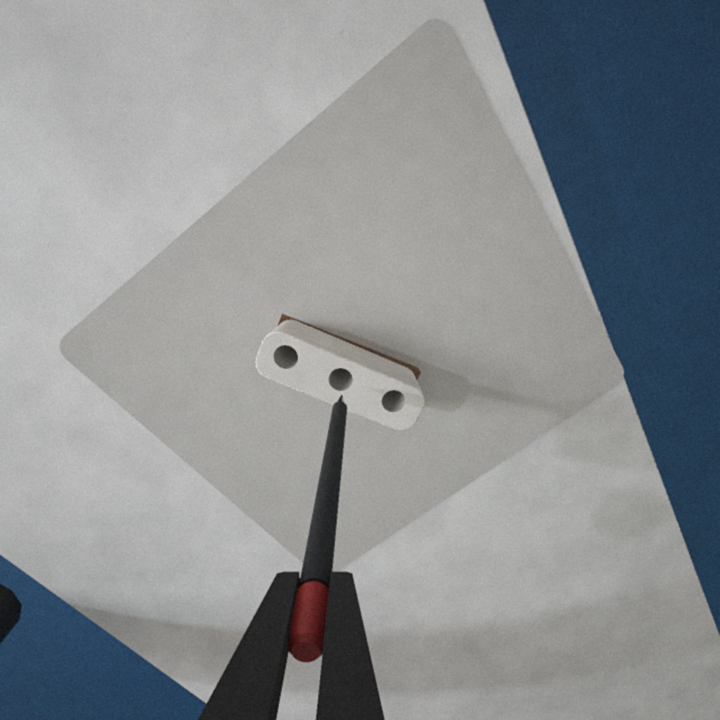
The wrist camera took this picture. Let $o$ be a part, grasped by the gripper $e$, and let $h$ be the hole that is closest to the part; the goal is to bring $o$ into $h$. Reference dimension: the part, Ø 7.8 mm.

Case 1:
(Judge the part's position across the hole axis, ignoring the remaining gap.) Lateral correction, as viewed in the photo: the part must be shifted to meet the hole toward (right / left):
Left
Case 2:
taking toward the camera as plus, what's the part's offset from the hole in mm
-1 mm
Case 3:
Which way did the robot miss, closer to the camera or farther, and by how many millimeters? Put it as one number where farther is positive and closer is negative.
+1 mm
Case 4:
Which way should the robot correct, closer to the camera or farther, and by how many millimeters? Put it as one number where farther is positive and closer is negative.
-1 mm
